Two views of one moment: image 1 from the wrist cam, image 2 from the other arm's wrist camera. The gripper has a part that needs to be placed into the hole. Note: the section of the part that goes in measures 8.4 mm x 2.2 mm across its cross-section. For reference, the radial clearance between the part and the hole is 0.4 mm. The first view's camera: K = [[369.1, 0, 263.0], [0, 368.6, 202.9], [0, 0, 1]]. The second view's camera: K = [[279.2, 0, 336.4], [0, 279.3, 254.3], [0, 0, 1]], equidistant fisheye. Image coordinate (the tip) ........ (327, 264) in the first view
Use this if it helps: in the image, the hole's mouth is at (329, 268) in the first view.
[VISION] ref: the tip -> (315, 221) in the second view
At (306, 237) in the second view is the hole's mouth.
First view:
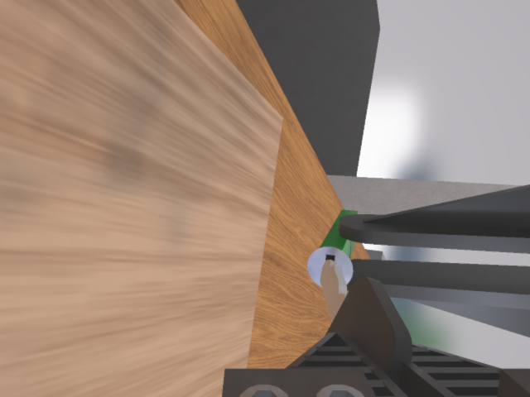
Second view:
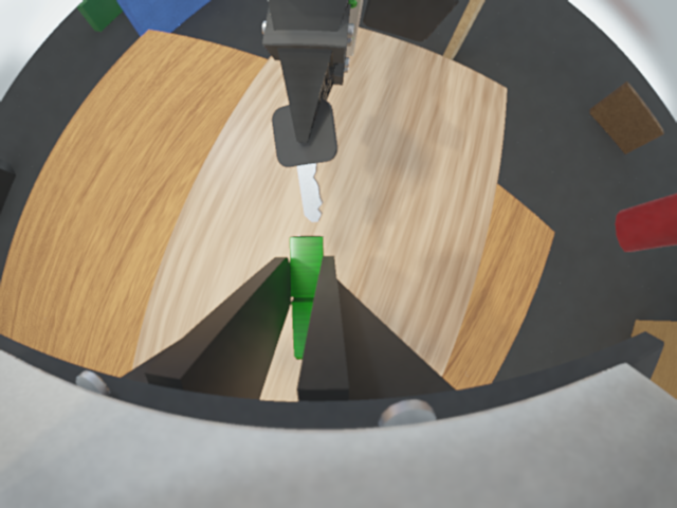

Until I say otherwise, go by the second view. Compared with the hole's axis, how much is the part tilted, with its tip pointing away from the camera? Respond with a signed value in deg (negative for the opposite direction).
20

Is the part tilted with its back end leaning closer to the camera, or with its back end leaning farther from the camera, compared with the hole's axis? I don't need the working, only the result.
closer

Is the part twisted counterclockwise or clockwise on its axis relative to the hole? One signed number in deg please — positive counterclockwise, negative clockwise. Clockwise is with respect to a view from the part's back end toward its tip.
-21

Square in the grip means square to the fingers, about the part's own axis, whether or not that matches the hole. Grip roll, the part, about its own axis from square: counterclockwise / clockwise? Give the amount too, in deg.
clockwise, 19°

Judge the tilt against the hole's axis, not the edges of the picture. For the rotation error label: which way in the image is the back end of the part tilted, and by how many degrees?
Left, 8°

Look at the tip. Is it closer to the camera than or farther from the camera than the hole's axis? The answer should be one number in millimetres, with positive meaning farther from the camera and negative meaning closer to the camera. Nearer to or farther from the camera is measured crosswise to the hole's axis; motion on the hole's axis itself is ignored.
-0.5
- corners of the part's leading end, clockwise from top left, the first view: (325, 260), (332, 262), (329, 269), (322, 267)
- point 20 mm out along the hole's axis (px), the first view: (317, 297)
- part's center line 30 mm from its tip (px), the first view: (350, 332)
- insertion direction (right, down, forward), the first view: [0.33, -0.22, 0.92]
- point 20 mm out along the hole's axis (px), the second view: (306, 189)
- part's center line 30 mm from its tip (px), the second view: (305, 148)
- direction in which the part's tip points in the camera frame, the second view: [0.12, 0.94, 0.32]
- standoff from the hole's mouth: 6.4 mm
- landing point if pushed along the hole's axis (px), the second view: (316, 236)
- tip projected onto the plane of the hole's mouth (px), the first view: (331, 257)
